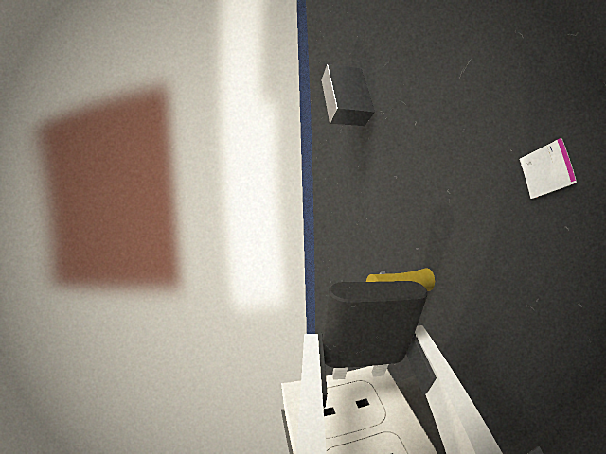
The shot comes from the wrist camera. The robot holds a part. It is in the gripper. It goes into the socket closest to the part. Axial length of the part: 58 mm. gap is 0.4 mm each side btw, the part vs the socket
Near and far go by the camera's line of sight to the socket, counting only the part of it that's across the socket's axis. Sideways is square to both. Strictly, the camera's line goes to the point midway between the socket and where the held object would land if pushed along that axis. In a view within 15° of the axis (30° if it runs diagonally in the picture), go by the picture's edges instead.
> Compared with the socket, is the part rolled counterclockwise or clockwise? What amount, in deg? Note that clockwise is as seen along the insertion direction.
11 degrees clockwise

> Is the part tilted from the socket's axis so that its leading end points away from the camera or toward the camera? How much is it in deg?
2 degrees toward

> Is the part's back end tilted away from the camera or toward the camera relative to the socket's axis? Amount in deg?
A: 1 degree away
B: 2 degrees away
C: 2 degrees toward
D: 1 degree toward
B

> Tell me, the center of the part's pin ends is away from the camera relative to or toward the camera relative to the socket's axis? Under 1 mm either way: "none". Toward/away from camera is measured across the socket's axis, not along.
Away

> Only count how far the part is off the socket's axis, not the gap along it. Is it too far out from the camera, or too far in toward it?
Too far out from the camera, 6.6 mm.

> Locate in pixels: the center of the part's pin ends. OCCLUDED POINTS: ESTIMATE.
(358, 376)

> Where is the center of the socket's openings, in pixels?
(345, 407)

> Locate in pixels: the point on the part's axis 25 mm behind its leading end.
(367, 345)

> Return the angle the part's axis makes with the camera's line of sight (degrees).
38

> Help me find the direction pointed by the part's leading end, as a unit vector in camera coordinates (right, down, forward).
[-0.03, 0.95, 0.30]

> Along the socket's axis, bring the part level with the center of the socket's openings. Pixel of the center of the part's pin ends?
(351, 399)
